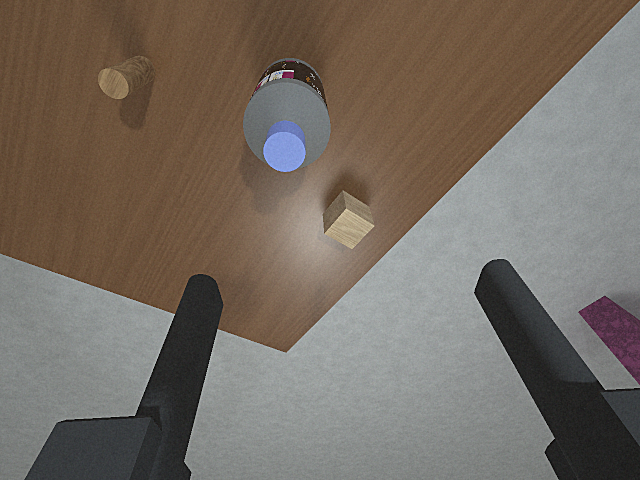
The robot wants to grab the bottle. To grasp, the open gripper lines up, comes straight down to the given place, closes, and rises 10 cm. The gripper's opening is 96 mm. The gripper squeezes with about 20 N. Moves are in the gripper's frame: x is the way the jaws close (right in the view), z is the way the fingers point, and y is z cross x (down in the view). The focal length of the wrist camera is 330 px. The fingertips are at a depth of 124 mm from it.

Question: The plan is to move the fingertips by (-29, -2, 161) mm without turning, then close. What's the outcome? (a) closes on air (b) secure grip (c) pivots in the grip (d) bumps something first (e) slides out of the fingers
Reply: b

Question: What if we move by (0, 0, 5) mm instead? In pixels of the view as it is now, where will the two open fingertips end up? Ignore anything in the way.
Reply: (223, 282) and (471, 269)

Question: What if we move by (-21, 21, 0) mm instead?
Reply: (181, 329) and (413, 316)

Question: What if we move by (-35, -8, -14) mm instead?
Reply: (99, 309) and (395, 294)

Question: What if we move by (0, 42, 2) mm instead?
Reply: (241, 352) and (451, 341)

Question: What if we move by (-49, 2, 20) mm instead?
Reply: (116, 265) and (342, 254)

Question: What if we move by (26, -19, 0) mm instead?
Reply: (284, 248) and (564, 234)

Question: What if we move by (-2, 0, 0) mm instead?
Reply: (215, 291) and (471, 277)

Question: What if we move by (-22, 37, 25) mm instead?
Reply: (202, 309) and (393, 299)
